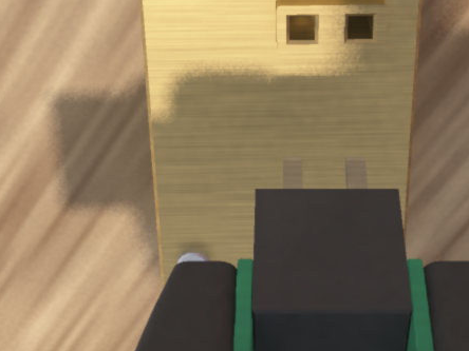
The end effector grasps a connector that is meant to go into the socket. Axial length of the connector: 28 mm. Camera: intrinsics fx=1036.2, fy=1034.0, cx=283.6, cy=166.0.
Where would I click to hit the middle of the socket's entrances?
(331, 29)
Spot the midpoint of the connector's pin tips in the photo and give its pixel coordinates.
(323, 163)
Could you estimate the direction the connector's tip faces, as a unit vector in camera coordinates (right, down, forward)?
[0.00, -0.69, 0.73]
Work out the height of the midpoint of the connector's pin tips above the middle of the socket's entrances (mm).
17.2 mm
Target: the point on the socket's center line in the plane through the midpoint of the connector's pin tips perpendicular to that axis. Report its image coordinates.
(341, 83)
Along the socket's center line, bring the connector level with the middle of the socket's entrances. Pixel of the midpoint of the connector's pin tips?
(316, 102)
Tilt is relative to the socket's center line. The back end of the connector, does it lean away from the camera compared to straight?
Yes
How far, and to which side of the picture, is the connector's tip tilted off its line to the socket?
4° to the right
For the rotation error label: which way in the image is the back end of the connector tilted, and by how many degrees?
Left, 4°
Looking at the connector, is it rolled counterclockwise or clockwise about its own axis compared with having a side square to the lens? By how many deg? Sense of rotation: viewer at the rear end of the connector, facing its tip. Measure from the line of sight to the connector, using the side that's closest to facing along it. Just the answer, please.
clockwise, 3 deg
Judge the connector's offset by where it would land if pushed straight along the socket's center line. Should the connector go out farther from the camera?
No
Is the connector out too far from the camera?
Yes
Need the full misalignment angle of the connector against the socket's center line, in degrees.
13 deg
